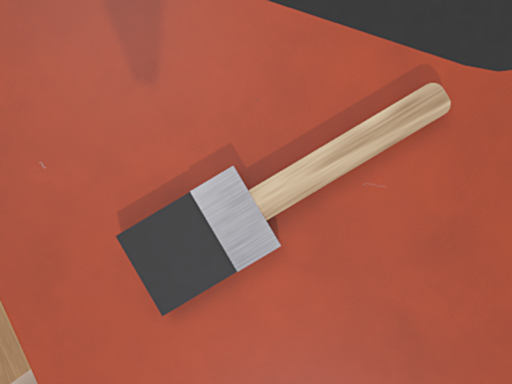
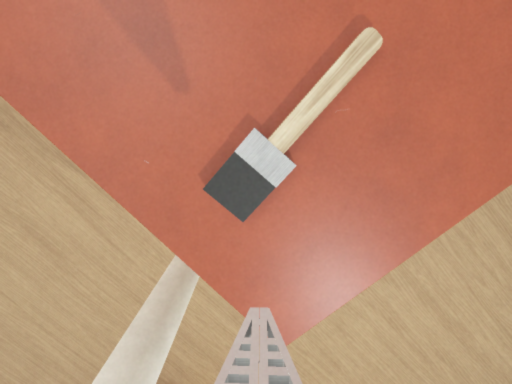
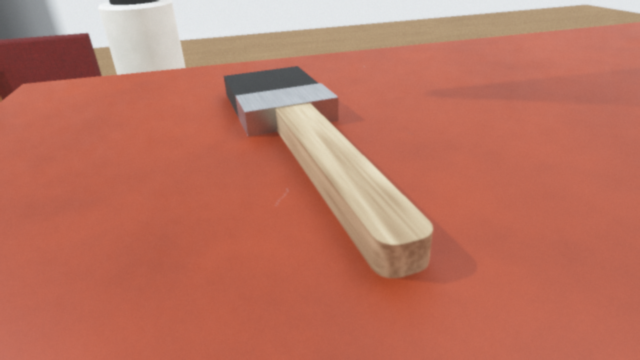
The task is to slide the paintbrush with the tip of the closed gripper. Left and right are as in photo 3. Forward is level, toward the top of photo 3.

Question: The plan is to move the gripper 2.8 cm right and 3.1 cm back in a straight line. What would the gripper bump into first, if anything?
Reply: Nothing
